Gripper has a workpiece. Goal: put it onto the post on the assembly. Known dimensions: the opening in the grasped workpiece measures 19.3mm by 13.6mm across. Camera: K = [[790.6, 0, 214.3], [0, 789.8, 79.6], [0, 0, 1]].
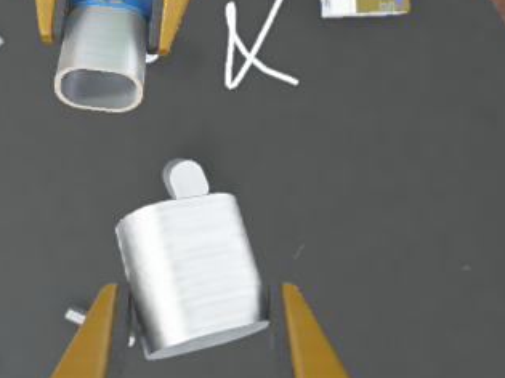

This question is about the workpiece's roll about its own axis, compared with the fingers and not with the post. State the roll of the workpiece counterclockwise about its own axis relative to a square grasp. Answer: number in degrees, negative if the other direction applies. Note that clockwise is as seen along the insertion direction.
-23
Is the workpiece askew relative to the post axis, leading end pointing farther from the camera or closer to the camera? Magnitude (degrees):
Closer, 17°
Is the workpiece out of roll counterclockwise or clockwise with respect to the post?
Clockwise
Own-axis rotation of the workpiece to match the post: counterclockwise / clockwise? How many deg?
Counterclockwise, 12°
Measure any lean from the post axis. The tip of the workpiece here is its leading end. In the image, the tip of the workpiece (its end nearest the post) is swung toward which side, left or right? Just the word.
left
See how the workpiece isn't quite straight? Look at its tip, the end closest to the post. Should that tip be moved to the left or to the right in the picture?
Right
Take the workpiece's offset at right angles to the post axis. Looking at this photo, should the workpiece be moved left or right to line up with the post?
It should be moved left.
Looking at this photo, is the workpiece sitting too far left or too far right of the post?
It's sitting too far right.
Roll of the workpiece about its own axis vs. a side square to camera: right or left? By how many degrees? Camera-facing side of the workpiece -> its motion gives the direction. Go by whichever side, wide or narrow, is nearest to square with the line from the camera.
Right, 25°
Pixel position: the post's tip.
(98, 89)
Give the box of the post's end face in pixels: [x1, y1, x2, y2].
[54, 66, 142, 111]
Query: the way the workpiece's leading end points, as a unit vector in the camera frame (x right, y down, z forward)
[-0.27, -0.87, 0.40]
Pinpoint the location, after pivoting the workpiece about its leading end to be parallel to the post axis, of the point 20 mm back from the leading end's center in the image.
(171, 312)
